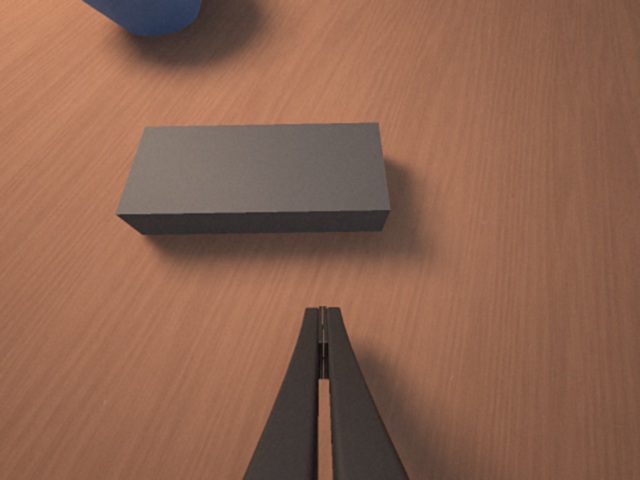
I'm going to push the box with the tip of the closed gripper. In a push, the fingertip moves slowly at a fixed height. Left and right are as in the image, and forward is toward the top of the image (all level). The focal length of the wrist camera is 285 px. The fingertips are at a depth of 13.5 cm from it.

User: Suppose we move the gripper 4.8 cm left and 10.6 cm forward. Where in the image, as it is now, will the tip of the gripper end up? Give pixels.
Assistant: (245, 149)

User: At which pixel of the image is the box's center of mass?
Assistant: (261, 178)

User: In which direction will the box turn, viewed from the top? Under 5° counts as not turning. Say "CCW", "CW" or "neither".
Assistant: neither
